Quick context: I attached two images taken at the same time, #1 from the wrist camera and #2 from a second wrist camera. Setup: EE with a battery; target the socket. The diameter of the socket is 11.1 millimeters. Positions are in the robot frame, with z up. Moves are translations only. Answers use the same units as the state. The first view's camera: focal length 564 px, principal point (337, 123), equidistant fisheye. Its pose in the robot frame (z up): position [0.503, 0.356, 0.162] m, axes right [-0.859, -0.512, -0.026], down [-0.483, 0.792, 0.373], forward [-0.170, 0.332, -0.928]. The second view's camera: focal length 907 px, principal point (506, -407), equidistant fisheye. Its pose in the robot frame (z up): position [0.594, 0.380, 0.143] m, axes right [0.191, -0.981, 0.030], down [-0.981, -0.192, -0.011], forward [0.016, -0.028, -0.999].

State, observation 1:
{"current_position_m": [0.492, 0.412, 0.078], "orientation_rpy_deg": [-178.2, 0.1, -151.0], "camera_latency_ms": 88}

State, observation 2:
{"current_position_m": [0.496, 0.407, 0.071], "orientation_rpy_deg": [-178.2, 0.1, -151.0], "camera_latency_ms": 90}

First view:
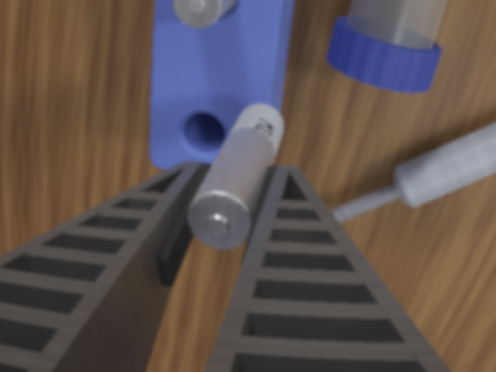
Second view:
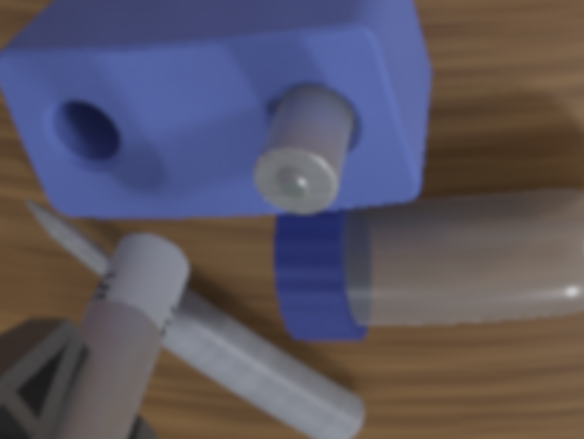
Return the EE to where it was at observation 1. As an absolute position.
[0.492, 0.412, 0.078]
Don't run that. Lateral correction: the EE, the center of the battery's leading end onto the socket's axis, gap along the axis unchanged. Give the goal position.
[0.507, 0.422, 0.071]
